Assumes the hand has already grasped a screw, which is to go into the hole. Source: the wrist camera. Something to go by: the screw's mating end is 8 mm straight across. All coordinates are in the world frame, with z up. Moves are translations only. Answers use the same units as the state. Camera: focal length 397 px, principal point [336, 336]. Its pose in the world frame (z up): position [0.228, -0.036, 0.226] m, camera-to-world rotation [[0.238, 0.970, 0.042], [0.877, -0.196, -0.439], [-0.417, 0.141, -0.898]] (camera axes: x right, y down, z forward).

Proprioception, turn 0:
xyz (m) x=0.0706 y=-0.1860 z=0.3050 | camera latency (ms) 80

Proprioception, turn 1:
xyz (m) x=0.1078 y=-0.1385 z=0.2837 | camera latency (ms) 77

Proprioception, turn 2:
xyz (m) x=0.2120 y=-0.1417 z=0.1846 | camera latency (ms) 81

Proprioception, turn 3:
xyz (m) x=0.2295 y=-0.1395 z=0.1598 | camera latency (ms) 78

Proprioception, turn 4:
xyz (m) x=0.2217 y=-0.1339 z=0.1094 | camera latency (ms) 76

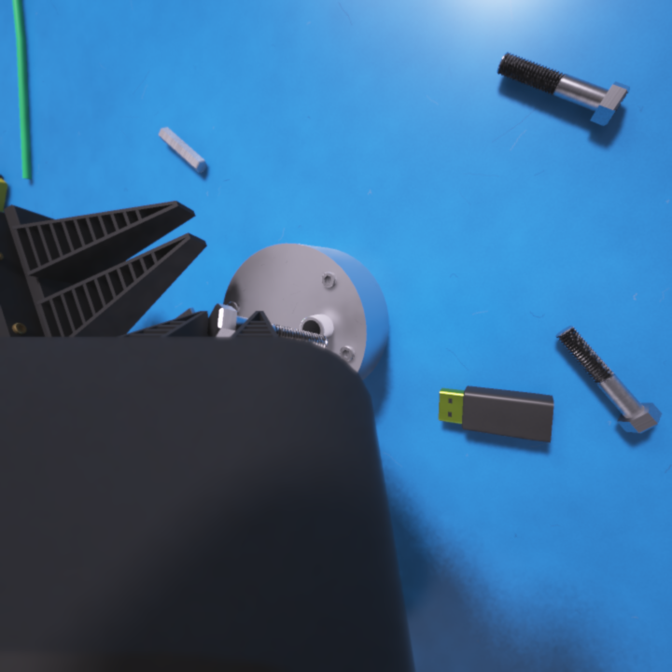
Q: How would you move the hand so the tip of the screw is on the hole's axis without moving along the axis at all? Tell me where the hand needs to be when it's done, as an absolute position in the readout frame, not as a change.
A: x=0.2148 y=-0.1394 z=0.1094
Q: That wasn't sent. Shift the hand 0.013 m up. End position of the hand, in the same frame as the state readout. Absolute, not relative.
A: x=0.2217 y=-0.1339 z=0.1224
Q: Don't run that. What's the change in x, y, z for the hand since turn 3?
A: x=-0.0078 y=0.0056 z=-0.0504
